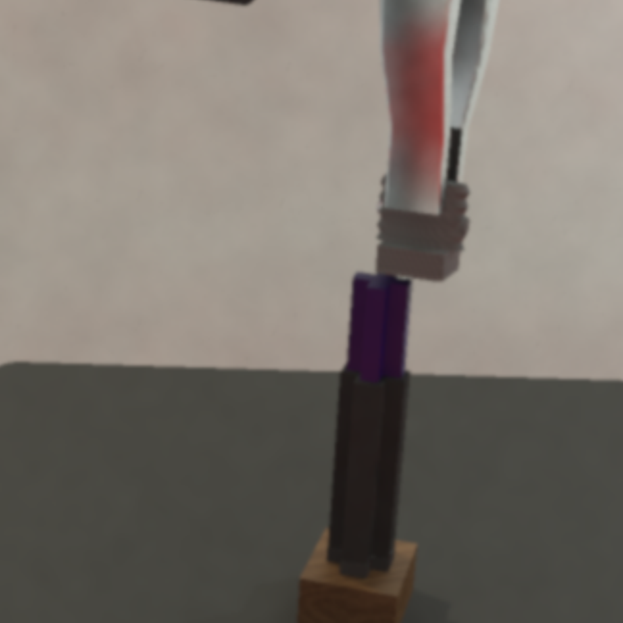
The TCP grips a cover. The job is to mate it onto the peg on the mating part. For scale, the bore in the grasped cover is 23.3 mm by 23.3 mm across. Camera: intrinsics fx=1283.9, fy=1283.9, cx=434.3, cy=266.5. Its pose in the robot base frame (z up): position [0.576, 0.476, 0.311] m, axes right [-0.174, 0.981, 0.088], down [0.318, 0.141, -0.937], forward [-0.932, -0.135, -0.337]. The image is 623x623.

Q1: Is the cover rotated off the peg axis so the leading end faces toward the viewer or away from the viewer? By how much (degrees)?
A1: 7° toward
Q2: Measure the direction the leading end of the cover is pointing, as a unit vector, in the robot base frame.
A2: [0.12, 0.02, -0.99]
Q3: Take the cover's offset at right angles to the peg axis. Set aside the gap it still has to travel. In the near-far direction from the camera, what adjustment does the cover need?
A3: Move it nearer the camera.
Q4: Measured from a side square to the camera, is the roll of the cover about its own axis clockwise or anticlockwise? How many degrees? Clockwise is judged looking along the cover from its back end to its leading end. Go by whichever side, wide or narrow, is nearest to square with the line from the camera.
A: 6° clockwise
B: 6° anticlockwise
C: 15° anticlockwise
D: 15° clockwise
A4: D
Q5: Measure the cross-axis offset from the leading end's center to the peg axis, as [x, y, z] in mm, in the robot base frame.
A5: [8.1, -11.5, 0.0]
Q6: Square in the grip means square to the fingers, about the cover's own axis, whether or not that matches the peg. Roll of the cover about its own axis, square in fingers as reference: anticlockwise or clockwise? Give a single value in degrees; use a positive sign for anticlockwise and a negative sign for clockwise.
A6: 0
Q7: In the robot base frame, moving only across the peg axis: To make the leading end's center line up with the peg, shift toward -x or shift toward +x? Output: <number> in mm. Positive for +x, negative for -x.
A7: 8.1
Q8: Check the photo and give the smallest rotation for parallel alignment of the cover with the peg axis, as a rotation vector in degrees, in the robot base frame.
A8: [-1, 7, 0]
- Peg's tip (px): [382, 278]
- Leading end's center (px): [417, 270]
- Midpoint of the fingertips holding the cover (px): [422, 207]
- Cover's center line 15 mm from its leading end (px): [421, 232]
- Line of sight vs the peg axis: 70°
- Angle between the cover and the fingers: 3°
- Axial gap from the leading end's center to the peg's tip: 2.0 mm
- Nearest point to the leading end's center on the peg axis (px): [383, 273]
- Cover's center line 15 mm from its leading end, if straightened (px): [421, 233]
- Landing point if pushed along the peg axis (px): [417, 276]
